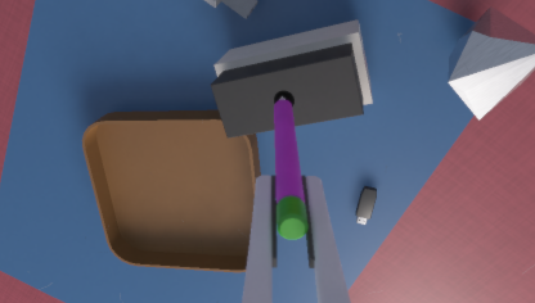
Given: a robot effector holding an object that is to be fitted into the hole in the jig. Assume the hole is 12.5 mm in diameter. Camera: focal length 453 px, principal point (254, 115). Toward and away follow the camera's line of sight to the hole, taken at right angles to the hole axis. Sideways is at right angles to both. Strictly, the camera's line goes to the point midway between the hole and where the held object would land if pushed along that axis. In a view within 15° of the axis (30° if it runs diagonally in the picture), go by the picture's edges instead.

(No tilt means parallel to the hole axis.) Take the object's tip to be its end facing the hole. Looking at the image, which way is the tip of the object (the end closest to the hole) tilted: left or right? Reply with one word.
left
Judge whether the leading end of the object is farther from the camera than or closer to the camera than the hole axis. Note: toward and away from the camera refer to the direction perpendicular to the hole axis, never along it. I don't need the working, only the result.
closer
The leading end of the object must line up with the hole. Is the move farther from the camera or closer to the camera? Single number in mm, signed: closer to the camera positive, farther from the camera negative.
-5
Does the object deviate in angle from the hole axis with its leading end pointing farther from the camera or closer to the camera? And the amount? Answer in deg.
4° farther
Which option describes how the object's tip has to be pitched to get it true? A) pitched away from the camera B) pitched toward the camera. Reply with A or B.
B
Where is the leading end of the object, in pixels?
(282, 97)
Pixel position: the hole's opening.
(284, 100)
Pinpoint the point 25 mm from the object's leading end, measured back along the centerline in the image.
(283, 113)
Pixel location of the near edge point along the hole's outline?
(288, 91)
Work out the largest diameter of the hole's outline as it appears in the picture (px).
21
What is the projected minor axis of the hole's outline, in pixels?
20
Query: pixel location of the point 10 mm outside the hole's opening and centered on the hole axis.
(281, 106)
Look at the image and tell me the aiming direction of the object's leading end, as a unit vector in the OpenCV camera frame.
[0.03, -0.37, 0.93]
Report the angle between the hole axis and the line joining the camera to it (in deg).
22
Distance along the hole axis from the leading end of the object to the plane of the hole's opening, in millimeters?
8 mm
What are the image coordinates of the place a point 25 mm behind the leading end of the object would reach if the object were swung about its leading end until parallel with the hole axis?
(275, 113)
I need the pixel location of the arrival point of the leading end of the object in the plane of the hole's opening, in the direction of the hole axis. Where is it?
(284, 92)
